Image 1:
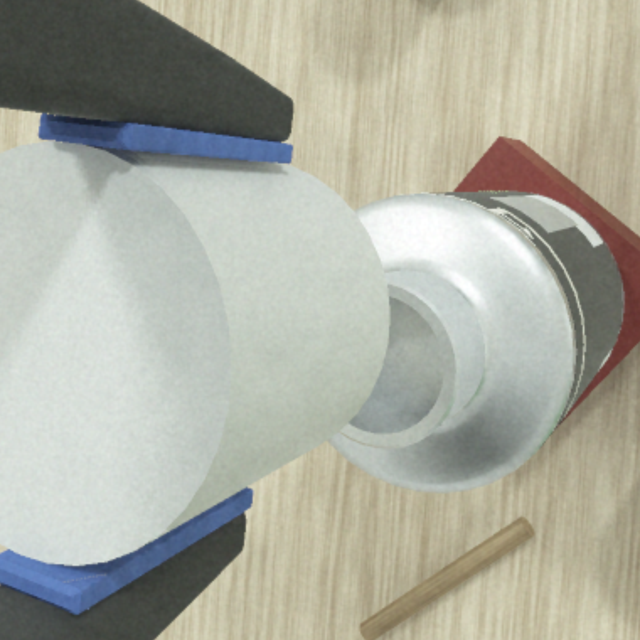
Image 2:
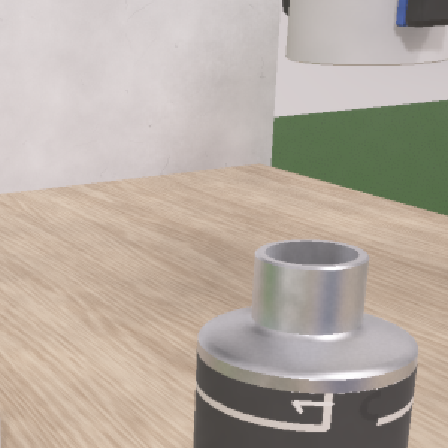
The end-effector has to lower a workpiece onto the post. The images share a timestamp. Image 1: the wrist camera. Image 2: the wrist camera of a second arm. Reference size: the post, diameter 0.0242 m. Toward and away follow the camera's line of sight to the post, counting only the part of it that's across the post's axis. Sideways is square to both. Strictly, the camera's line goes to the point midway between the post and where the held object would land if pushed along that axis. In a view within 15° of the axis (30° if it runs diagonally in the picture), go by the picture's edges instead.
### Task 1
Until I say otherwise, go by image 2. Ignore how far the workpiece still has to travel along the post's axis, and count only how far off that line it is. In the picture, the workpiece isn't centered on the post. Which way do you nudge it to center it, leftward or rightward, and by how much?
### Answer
Leftward, 7.6 mm
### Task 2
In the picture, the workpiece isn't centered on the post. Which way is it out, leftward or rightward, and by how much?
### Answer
Rightward, 7.6 mm
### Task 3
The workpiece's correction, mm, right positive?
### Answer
-7.6 mm
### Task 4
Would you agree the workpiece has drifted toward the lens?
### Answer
Yes
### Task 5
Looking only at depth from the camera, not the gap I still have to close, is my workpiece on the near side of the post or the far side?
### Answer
It's on the near side.
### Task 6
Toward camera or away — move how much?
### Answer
10.7 mm away from the camera.
